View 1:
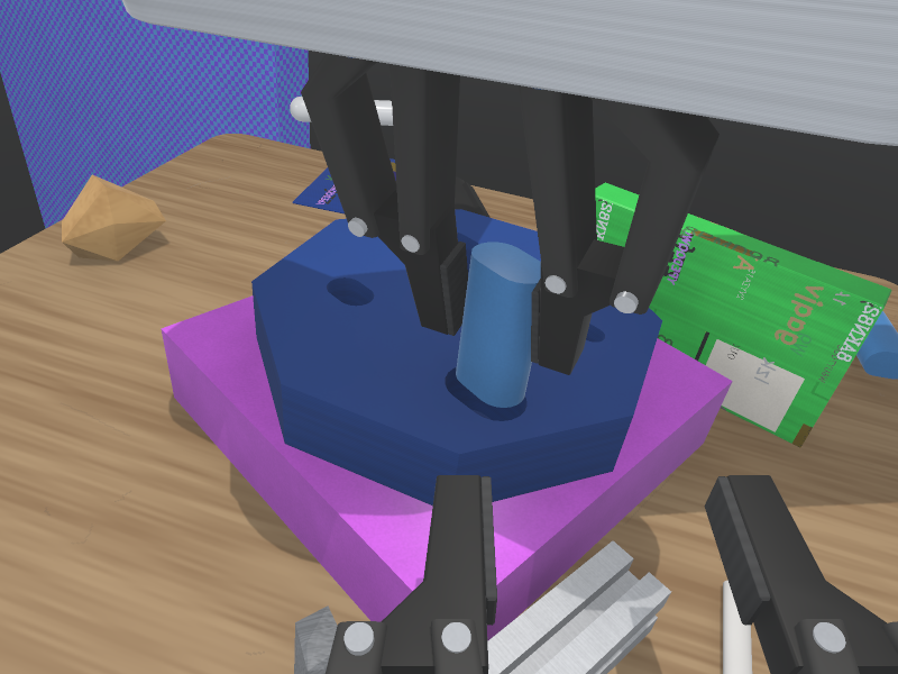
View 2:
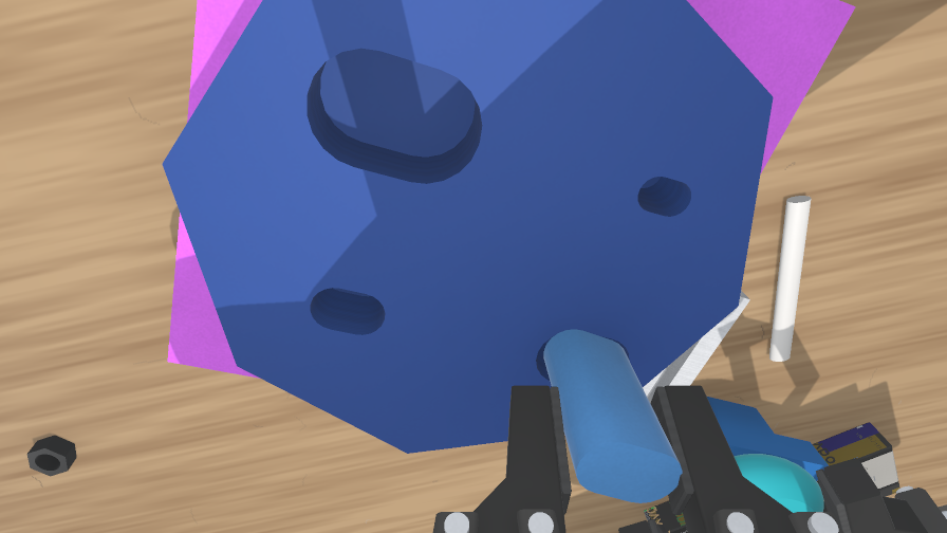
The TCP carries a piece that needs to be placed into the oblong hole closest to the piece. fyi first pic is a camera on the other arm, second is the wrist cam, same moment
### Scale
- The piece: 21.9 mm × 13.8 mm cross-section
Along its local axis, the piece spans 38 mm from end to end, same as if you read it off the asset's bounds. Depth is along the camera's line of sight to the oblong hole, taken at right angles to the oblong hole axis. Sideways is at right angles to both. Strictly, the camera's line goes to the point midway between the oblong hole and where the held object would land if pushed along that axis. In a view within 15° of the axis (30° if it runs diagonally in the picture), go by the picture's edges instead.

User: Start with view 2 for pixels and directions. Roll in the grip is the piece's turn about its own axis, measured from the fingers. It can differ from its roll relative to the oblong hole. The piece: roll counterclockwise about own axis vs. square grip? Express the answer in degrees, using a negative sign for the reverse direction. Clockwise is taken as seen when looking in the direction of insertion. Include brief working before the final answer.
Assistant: Across its tip, its midline runs from [547, 344] to [621, 368]
Square in the fingers, that would run from [542, 358] to [626, 355]
So it's rolled about 23° clockwise
=> -23
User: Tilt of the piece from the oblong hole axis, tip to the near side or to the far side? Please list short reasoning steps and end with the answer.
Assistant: Tip at [584, 356]
30 mm back along its center line: [618, 443]
If it were straight, that would be at [620, 446]
The difference has a component of 3.4 px to the near side
At about 3.34 px/mm, that's 3.4 / 3.34 = 1.0 mm
Its back end leans asin(1.0 / 30) = 2° that way, so its tip points to the far side
=> far side
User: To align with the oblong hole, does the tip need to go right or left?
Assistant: left
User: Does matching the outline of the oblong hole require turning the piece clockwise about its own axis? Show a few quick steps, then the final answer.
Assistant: Across its tip, its midline runs from [547, 344] to [621, 368]
Matched to the oblong hole, that would run from [545, 347] to [623, 365]
So it's rolled about 5° clockwise
=> no
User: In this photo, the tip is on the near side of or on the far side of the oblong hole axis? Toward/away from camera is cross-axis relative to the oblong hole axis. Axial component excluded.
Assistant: near side
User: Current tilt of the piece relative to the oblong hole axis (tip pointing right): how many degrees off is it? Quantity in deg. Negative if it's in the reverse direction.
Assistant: +1
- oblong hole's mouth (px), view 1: [485, 391]
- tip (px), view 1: [489, 383]
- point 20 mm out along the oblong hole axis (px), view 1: [496, 333]
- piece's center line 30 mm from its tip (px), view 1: [505, 290]
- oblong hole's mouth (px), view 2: [583, 361]
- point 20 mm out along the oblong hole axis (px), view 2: [604, 416]
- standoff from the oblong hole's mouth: 1.3 mm
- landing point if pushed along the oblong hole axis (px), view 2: [583, 353]
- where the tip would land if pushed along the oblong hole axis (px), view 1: [489, 386]
